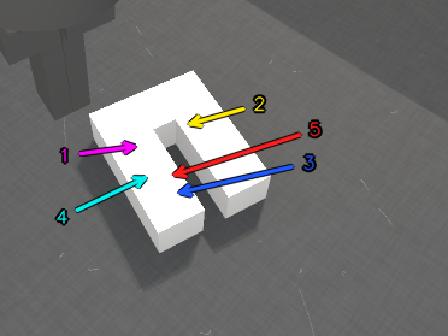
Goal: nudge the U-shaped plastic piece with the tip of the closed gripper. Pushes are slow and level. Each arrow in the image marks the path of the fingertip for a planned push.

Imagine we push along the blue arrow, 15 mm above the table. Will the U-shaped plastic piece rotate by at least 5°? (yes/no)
yes
